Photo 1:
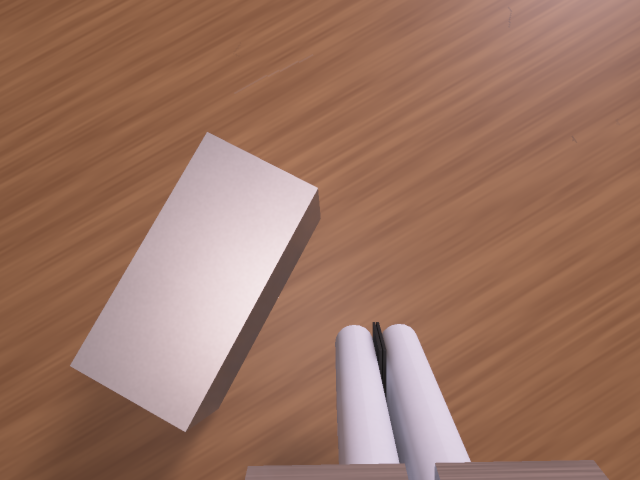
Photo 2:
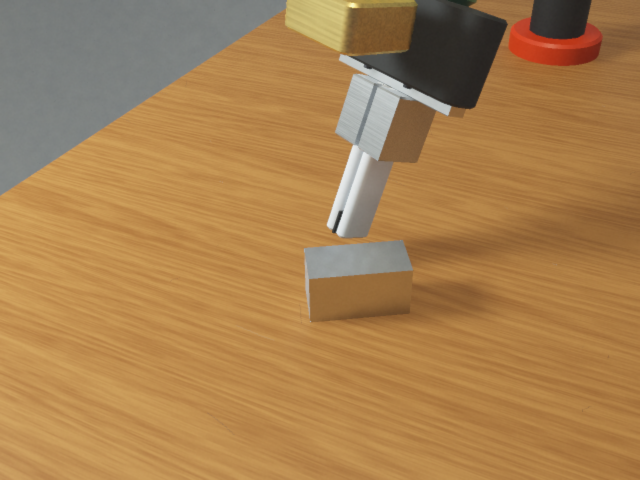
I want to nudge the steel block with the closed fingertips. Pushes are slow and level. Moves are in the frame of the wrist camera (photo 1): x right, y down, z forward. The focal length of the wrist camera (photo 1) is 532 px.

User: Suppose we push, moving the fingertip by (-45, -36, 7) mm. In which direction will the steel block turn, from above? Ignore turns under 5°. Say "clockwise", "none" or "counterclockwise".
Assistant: counterclockwise
